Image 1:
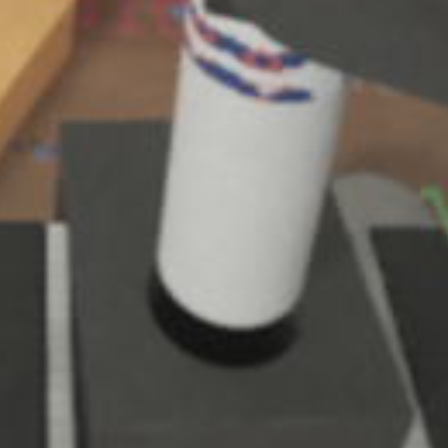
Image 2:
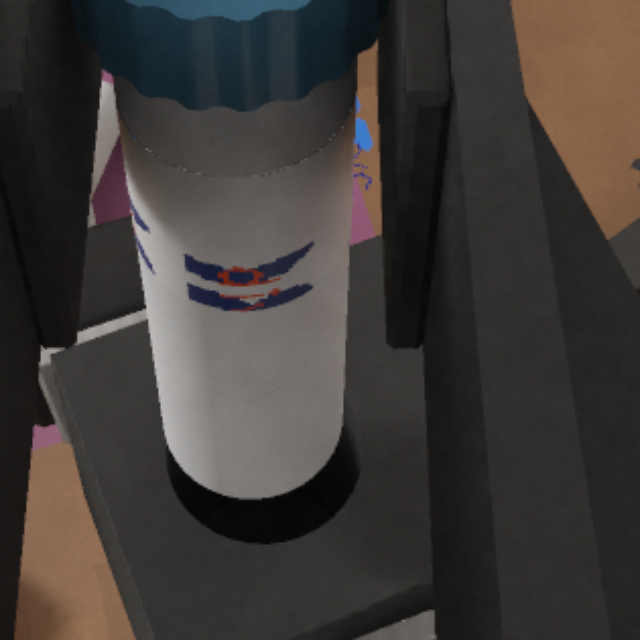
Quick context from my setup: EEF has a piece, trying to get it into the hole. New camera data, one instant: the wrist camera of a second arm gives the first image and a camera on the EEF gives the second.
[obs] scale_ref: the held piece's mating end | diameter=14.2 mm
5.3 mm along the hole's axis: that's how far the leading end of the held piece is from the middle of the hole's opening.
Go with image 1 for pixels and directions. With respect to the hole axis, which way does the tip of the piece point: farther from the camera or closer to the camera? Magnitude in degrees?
0°
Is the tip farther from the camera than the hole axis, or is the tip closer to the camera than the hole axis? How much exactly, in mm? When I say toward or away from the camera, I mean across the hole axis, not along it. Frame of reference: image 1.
0.8 mm closer
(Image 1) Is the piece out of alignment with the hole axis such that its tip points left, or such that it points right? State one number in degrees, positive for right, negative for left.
0
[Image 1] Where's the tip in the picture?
(229, 270)
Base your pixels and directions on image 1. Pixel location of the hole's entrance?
(224, 297)
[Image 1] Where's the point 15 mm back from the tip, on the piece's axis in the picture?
(247, 163)
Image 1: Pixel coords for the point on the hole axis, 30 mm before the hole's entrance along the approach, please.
(263, 80)
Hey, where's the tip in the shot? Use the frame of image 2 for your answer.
(253, 419)
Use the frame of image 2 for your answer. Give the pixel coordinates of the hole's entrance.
(264, 449)
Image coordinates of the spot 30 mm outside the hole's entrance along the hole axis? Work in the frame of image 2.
(256, 254)
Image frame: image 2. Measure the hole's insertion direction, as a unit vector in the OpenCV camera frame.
[0.00, 0.62, 0.78]
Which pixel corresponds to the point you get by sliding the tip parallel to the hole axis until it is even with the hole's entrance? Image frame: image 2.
(254, 449)
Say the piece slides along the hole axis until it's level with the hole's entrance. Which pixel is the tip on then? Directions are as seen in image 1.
(223, 303)
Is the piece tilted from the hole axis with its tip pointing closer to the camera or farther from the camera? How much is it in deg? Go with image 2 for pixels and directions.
0°
